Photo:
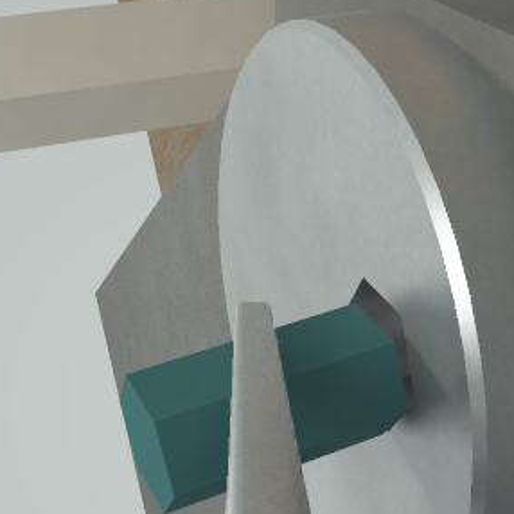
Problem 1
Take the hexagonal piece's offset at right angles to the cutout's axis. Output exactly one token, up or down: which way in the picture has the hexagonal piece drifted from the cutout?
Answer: down
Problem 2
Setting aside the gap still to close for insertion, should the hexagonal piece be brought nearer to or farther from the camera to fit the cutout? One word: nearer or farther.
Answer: farther
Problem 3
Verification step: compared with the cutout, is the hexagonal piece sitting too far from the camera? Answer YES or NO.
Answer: NO
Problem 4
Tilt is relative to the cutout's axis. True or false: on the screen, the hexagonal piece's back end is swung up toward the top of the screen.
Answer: False
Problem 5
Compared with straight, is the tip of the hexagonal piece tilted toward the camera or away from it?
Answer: The tip is tilted 3° away from the camera.
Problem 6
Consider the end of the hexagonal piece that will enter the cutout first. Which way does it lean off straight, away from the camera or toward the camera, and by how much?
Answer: Away from the camera, 3°
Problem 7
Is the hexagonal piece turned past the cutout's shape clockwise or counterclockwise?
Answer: clockwise
